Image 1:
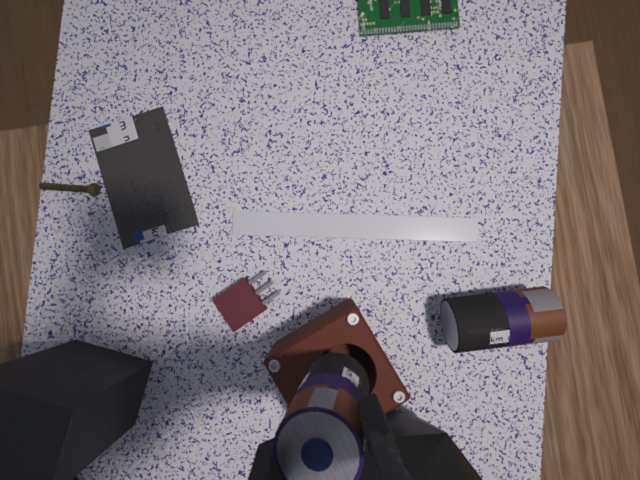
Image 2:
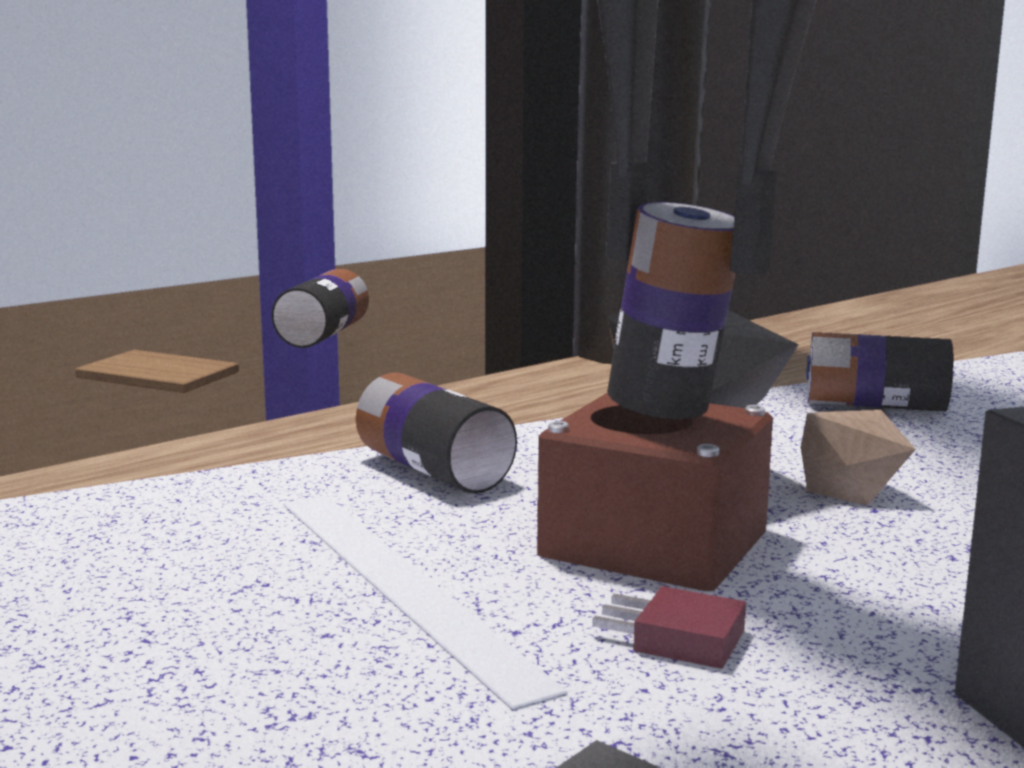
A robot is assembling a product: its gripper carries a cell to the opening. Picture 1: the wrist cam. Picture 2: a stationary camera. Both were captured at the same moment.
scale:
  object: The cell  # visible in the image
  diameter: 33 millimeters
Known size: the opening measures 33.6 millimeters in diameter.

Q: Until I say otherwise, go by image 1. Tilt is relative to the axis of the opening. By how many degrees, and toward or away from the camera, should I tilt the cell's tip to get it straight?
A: 2 degrees, away from the camera.
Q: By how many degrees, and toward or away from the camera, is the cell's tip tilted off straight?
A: 2 degrees, toward the camera.
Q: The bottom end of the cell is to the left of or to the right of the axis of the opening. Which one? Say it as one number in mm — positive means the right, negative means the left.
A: -5.1
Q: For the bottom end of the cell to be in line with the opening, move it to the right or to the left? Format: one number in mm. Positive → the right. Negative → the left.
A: 5.1
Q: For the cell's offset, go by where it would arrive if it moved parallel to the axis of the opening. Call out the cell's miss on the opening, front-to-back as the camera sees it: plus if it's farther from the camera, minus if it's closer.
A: +1.8 mm
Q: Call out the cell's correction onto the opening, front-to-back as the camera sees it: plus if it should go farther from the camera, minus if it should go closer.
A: -1.8 mm
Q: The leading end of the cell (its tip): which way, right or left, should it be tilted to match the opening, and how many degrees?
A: Left, 9°
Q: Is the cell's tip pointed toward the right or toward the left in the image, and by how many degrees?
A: Toward the right, 9°
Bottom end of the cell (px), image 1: (337, 383)
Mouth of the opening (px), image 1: (345, 374)
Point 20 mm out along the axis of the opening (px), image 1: (347, 388)
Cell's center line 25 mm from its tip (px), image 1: (330, 406)
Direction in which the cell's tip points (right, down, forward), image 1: [0.16, -0.01, 0.99]
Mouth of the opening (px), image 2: (641, 418)
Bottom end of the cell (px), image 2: (657, 399)
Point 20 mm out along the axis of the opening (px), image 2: (643, 359)
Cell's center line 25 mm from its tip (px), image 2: (671, 326)
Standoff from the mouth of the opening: 7.3 mm
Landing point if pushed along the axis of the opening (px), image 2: (656, 421)
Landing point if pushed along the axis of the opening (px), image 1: (336, 379)
